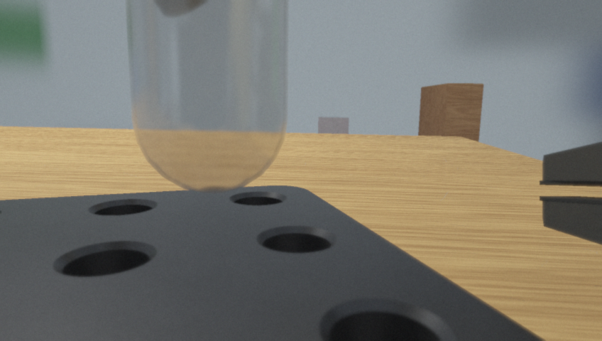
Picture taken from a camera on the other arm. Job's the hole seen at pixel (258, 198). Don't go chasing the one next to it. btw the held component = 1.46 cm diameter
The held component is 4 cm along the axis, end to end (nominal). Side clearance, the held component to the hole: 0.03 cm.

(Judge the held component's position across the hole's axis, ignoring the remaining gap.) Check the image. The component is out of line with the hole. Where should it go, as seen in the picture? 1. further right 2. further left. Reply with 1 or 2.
1

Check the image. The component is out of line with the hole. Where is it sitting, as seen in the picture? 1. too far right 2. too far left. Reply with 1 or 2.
2

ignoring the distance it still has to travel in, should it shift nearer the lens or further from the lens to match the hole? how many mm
further from the lens, 81.8 mm

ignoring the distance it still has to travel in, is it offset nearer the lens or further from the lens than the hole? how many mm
nearer the lens, 81.8 mm
